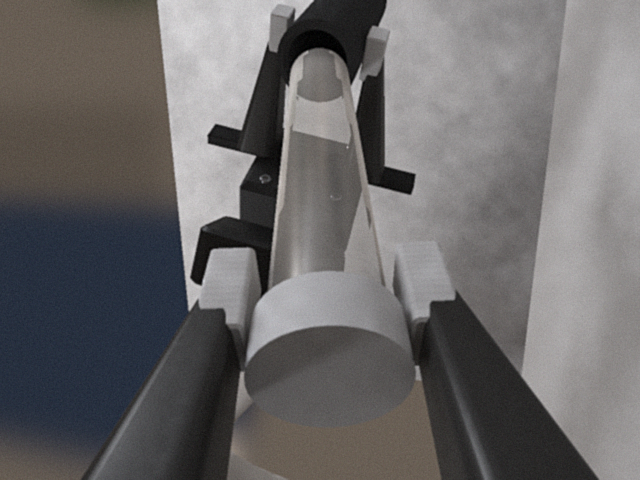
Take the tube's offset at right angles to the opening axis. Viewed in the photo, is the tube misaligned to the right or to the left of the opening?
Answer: Right
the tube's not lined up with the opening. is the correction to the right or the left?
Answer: to the left
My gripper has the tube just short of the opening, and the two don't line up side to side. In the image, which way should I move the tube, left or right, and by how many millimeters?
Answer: Left, 4.0 mm
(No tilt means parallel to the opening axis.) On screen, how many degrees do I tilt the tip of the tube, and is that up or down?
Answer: 3°, up
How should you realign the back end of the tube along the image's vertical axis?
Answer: Tilt it down
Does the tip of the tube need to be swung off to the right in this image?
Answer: Yes.
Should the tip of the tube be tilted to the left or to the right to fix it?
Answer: The tip should be tilted to the right.
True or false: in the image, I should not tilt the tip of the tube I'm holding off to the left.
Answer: True
